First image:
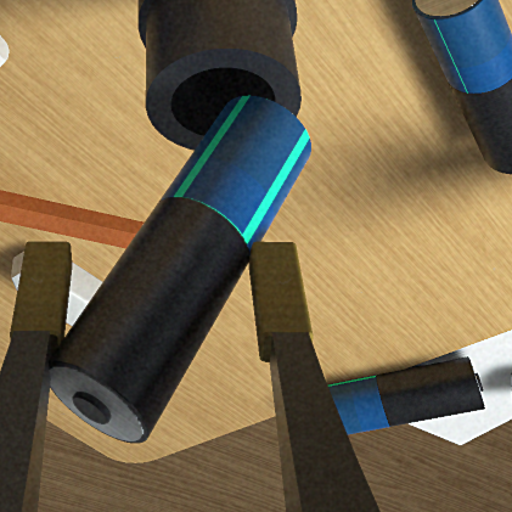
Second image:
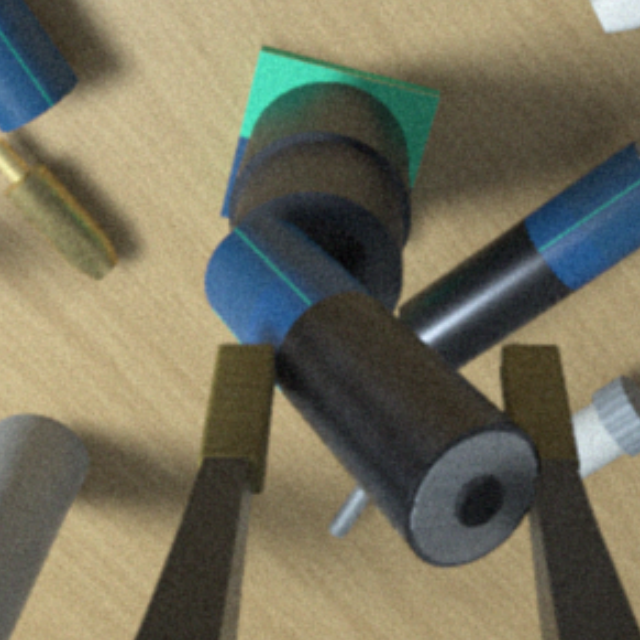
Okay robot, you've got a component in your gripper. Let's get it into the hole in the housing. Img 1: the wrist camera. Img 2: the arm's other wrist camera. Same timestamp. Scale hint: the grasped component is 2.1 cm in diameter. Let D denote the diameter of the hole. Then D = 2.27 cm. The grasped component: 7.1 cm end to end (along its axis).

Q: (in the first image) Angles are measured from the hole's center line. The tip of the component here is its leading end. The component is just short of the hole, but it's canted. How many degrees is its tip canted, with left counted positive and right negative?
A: -29°
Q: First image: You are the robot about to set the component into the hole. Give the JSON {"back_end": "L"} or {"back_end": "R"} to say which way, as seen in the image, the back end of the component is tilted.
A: {"back_end": "L"}
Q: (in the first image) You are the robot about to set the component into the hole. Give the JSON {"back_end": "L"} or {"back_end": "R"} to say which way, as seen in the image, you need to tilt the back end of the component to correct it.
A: {"back_end": "R"}
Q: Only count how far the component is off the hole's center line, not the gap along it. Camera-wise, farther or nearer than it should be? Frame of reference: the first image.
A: Farther
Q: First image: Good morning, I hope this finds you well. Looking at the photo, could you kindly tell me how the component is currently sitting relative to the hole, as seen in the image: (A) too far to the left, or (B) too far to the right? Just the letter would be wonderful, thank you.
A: B
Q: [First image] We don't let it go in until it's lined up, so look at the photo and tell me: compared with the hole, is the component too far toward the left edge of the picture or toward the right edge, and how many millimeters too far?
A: Toward the right edge, 9 mm
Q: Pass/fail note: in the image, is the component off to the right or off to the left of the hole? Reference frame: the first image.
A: Off to the right
